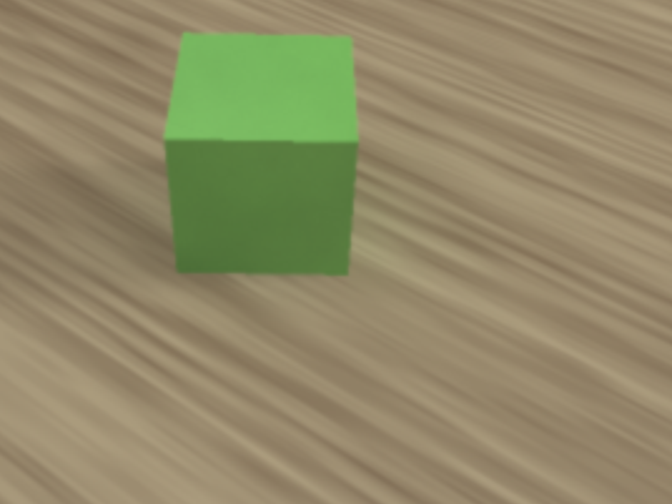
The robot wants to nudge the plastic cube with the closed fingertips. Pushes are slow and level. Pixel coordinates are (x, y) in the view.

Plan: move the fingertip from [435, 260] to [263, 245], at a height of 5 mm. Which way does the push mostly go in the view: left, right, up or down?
left

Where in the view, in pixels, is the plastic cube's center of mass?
[265, 153]

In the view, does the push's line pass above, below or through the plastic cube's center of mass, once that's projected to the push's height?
Below it

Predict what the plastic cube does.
It slides, and turns clockwise by about 45° (seen from above).
